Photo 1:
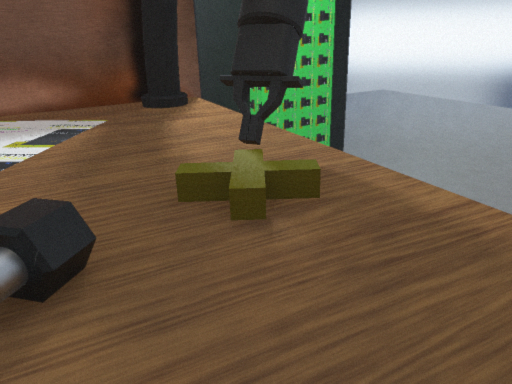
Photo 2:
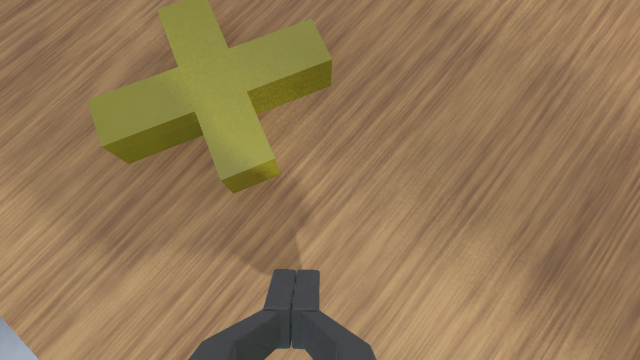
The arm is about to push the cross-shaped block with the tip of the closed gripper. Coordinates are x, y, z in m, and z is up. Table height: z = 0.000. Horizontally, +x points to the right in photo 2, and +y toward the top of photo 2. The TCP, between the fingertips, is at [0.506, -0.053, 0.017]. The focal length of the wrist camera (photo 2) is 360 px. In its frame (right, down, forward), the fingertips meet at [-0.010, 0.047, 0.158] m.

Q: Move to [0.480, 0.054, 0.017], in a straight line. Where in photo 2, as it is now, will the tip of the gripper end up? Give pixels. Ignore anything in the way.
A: [251, 73]

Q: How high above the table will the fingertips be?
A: 0.017 m

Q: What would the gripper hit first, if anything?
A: The cross-shaped block
